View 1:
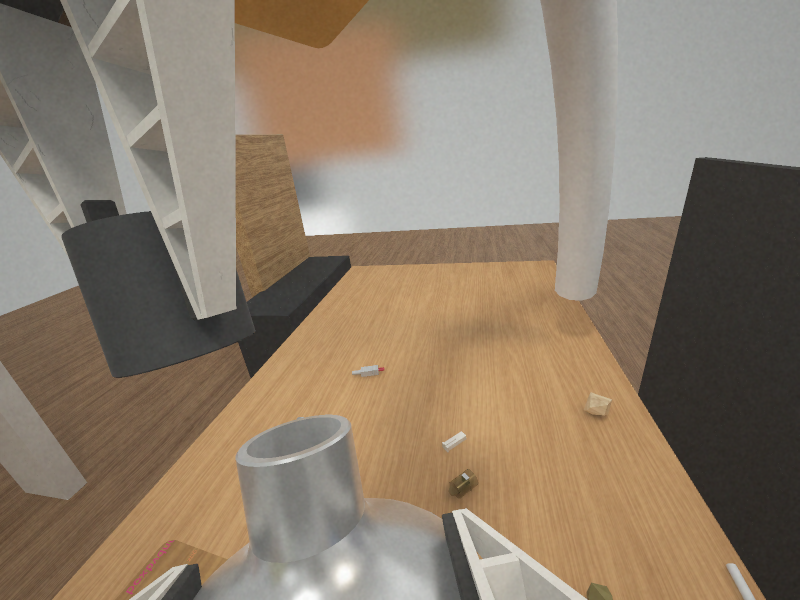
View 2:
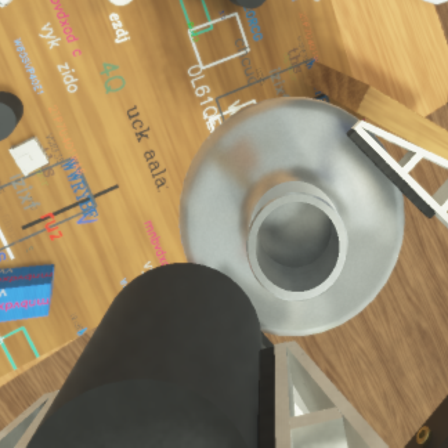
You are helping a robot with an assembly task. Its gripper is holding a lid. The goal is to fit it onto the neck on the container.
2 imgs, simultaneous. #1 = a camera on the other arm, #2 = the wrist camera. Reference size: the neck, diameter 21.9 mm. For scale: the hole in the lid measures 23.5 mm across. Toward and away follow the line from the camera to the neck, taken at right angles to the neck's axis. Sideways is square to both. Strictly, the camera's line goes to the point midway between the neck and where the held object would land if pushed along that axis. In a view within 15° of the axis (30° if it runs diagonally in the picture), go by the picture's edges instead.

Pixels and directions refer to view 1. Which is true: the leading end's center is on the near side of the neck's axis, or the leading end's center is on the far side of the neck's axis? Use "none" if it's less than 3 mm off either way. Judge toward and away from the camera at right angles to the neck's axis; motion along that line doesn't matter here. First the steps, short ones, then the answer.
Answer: View 1: leading end at (191, 351), neck at (295, 435)
View 2: leading end at (180, 344), neck at (297, 246)
Let g be the gap along the axis, d the offset away from view 1's camera, and s the offset to the right in view 1
s ≈ -16.5 mm
In view 1 it looks 22.8 mm out along the axis: 0.95 g + 0.31 d + 0.04 s = 22.8
In view 2 it looks -21.5 mm across the axis (right is positive): -0.87 d + 0.49 s = -21.5
Solving: g = 19.7 mm, d = 15.4 mm
Answer: far side

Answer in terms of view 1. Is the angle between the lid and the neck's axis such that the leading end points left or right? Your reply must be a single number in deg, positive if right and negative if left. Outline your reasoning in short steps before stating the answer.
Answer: Leading end at (191, 351)
20 mm back along its center line: (161, 262)
If it were straight, that would be at (175, 261)
The difference has a component of 13.8 px left
At about 5.54 px/mm, that's 13.8 / 5.54 = 2.5 mm
Its rear end leans asin(2.5 / 20) = 7° that way, so its leading end points right
Answer: +7

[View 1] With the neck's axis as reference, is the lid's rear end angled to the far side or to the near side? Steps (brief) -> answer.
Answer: If it were straight, the lid would be seen about 88° from end-on
It's seen about 84° from end-on
Its rear end leans 88 - 84 = 4° to the near side, so its leading end points to the far side
Answer: near side
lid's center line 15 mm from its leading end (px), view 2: (160, 416)
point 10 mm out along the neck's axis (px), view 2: (299, 260)
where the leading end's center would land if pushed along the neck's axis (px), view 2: (200, 297)
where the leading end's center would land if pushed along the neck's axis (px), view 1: (206, 440)

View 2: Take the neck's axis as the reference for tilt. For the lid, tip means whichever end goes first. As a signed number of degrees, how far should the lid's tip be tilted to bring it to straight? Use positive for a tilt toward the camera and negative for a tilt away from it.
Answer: -8°
